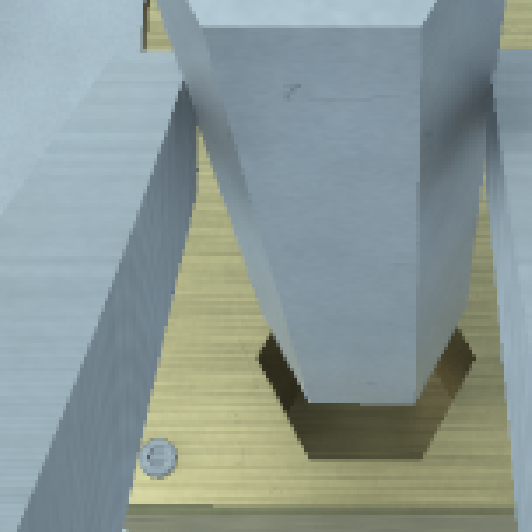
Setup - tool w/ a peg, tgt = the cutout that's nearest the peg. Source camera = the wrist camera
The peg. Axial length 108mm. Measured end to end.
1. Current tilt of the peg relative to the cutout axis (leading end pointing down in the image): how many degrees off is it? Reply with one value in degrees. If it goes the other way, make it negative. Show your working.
Leading end at [363, 308]
50 mm back along its center line: [348, 172]
If it were straight, that would be at [348, 170]
The difference has a component of 1.8 px down in the image
At about 12.56 px/mm, that's 1.8 / 12.56 = 0.1 mm
Its tail end leans asin(0.1 / 50) = 0° that way
Answer: 0

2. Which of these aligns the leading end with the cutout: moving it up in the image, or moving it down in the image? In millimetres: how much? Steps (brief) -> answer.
Leading end at [363, 308], cutout at [366, 357]
Gap along the axis ≈ 19.8 mm
Pushed straight in, it lands at [367, 347]
Its miss has a component of 10.3 px up in the image
Scale that way ≈ 9.25 px/mm
Offset = 10.3 / 9.25 = 1.1 mm
Answer: 1.1 mm down

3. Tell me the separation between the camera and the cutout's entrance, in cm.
21.2 cm
